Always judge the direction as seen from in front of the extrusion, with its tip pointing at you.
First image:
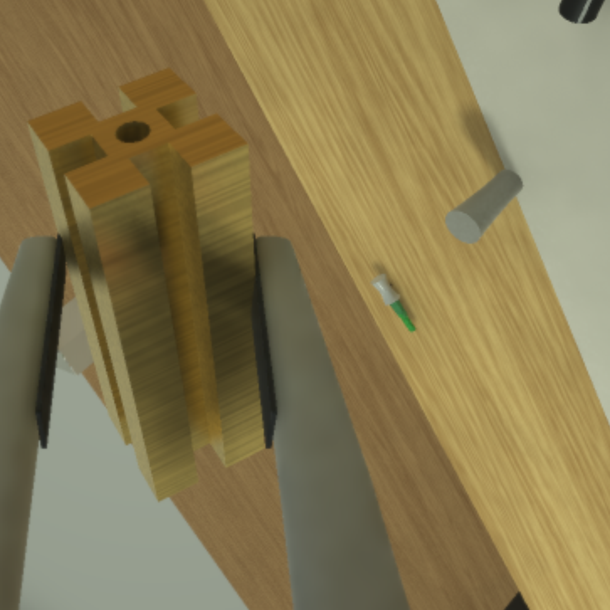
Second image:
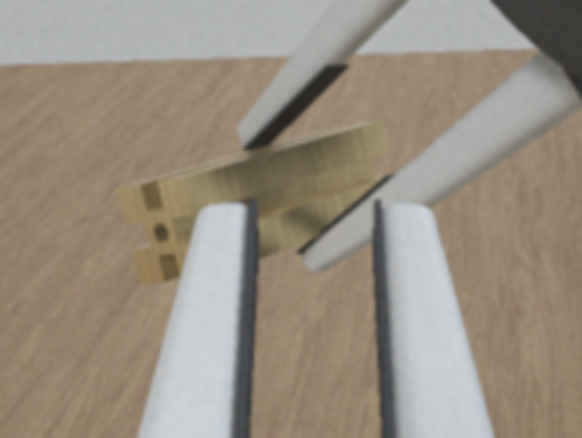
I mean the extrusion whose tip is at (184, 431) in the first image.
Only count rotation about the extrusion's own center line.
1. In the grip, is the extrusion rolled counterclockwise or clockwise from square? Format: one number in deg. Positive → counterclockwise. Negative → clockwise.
-26
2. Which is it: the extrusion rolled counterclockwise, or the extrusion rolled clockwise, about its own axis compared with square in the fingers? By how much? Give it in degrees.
Clockwise, 26 deg
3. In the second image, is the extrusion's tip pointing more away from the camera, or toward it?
Toward
